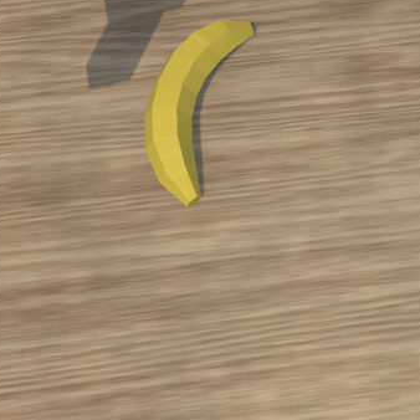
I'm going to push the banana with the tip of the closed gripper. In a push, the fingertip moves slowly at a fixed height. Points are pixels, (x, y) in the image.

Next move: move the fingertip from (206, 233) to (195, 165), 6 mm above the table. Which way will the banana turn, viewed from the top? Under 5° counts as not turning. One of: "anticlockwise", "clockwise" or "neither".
neither
